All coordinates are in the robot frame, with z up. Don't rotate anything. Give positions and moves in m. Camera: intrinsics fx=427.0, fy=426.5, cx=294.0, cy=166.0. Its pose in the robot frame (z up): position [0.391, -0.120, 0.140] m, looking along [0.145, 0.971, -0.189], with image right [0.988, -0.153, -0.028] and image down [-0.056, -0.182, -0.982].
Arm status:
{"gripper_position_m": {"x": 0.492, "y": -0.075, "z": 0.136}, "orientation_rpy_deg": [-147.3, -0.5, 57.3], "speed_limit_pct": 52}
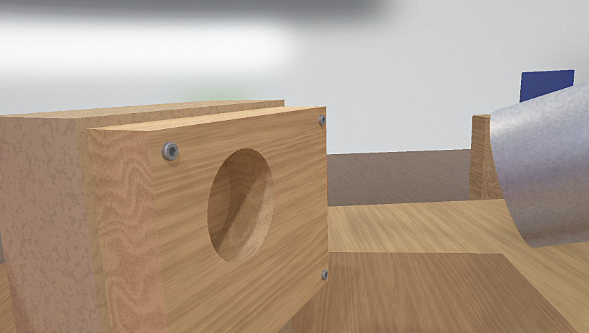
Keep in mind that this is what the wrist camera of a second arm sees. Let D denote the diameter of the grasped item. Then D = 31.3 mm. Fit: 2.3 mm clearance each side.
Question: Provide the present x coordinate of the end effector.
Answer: 0.492 m
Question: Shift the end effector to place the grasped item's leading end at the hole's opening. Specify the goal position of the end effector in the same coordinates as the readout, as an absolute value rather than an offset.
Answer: {"x": 0.433, "y": -0.030, "z": 0.121}
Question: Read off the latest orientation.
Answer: [-147.3, -0.5, 57.3]
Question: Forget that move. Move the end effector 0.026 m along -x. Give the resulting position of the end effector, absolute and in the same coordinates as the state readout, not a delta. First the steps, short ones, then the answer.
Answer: Now at {"x": 0.492, "y": -0.075, "z": 0.136}
Move by {"x": -0.026, "y": 0.000, "z": 0.000}
x: 0.492 - 0.026 = 0.466
y: -0.075 + 0.000 = -0.075
z: 0.136 + 0.000 = 0.136
So: {"x": 0.466, "y": -0.075, "z": 0.136}
